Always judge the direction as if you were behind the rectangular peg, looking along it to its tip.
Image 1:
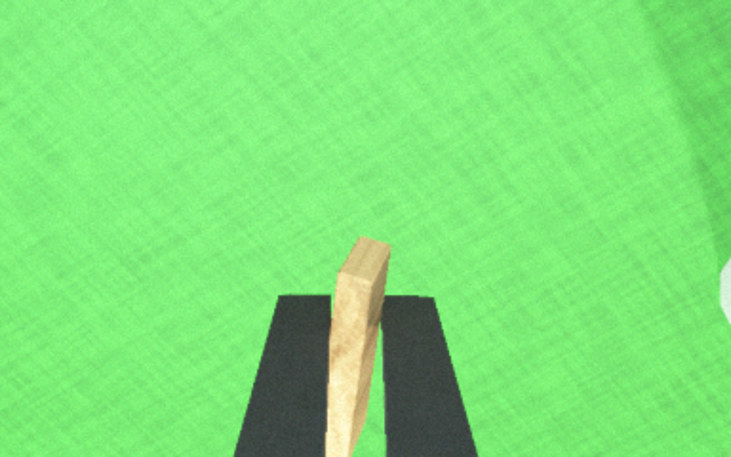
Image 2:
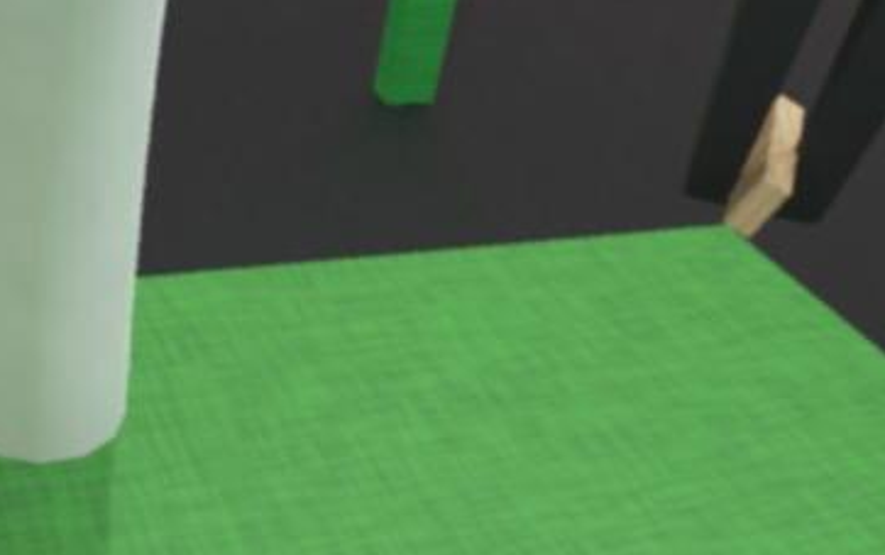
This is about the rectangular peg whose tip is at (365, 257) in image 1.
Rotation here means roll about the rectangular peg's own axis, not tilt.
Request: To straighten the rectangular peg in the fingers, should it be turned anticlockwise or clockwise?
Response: clockwise
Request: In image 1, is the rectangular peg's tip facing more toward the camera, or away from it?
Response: toward
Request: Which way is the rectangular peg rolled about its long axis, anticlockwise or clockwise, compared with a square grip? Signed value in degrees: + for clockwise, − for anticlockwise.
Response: -18
